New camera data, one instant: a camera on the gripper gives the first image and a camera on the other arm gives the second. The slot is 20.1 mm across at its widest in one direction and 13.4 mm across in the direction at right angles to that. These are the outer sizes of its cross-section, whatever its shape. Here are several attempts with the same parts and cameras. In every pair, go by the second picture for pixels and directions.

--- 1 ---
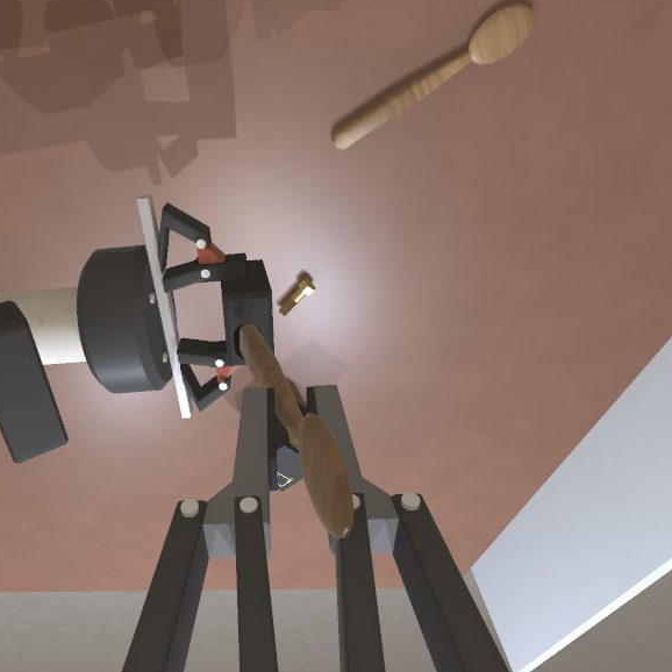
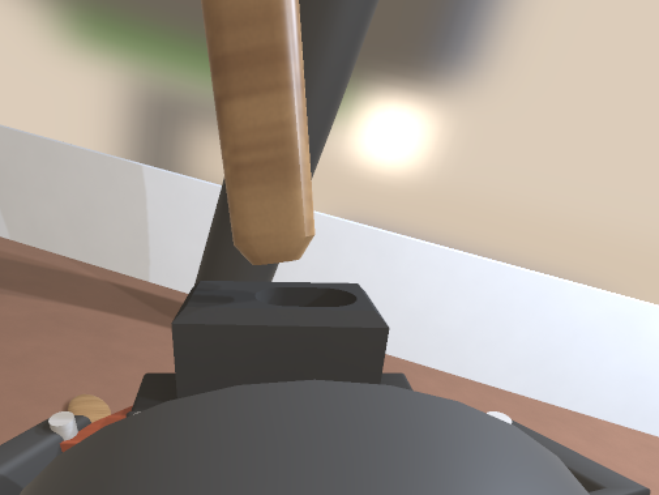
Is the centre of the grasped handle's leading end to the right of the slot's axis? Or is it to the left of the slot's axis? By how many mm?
left, 6.0 mm
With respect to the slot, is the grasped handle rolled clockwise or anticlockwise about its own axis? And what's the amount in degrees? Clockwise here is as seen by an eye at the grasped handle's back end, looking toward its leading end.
clockwise, 4 degrees
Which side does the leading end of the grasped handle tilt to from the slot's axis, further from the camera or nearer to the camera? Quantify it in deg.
nearer, 6 degrees
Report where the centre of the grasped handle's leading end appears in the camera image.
(276, 261)

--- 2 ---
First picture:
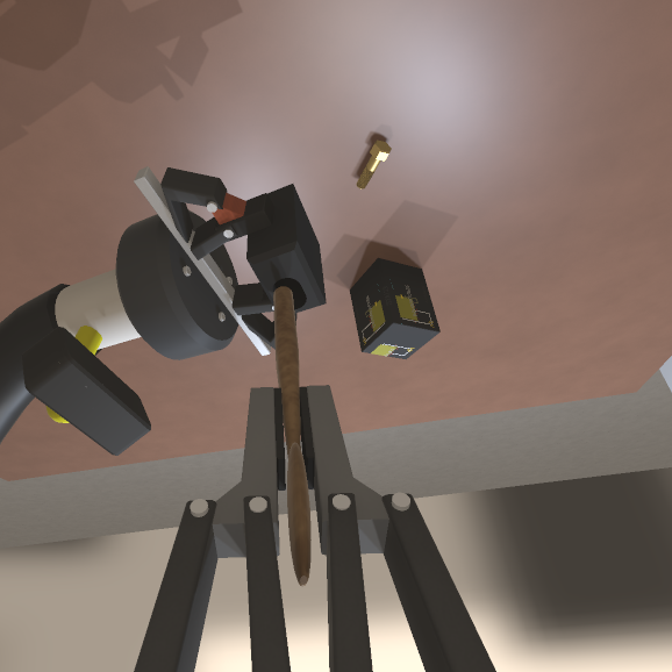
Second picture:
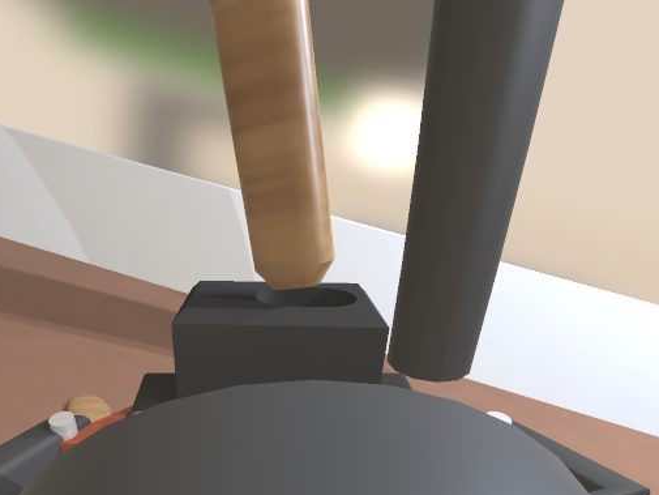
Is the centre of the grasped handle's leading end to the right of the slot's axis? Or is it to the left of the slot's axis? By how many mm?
left, 1.8 mm
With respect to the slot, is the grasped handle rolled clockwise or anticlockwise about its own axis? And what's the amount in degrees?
clockwise, 22 degrees
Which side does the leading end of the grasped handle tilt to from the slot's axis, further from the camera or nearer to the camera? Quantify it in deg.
nearer, 5 degrees
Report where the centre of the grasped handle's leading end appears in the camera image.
(296, 285)

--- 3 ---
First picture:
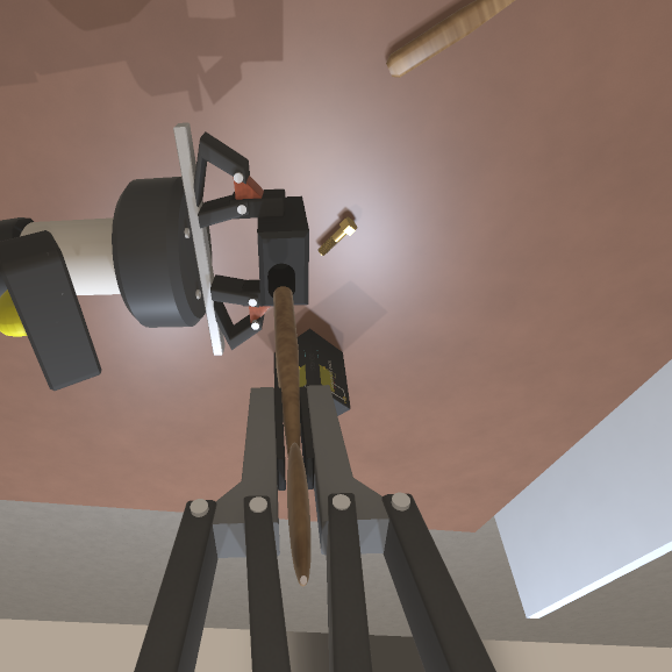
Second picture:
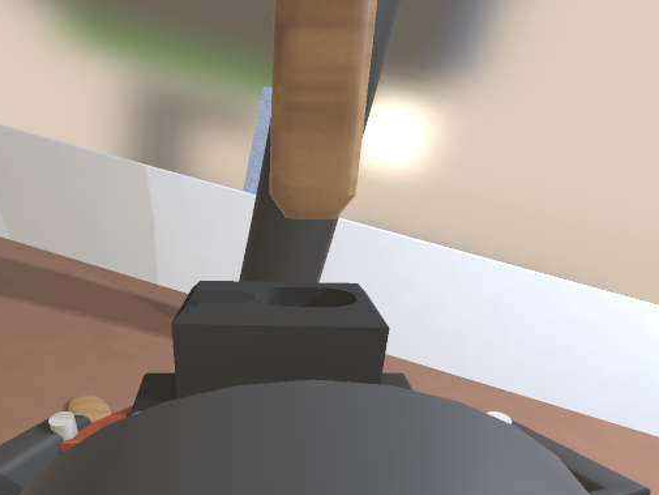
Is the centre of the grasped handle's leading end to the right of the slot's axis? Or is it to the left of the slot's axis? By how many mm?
0.0 mm
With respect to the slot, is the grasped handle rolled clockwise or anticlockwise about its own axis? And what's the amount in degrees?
0 degrees
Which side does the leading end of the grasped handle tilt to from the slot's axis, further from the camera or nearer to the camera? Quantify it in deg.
0 degrees
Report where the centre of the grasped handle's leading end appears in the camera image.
(310, 217)

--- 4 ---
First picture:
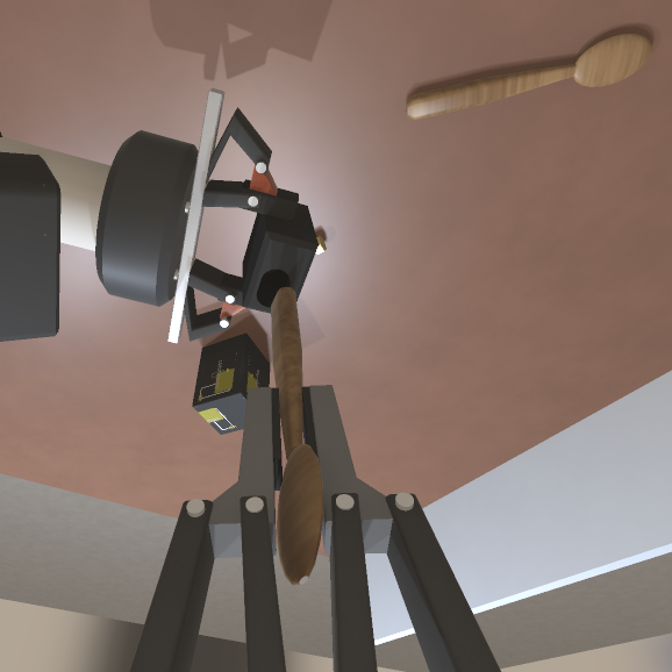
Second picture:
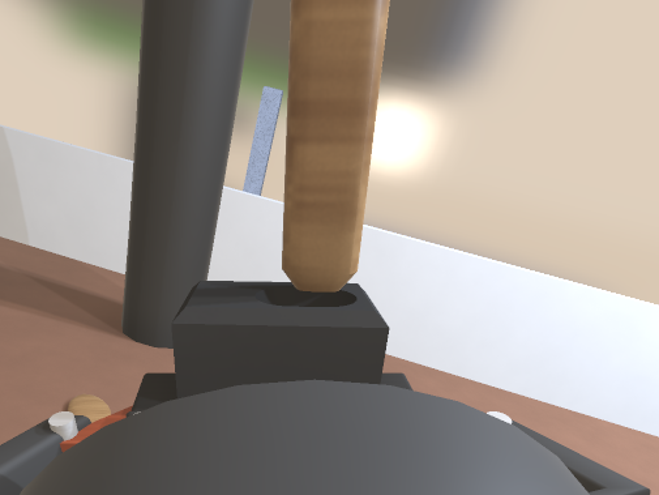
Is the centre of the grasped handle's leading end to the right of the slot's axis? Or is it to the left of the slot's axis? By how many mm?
right, 2.4 mm
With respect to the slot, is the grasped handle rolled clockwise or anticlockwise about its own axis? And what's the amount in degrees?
clockwise, 5 degrees
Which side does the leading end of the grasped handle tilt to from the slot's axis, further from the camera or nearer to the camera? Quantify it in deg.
further, 2 degrees
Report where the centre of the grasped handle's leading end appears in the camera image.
(317, 288)
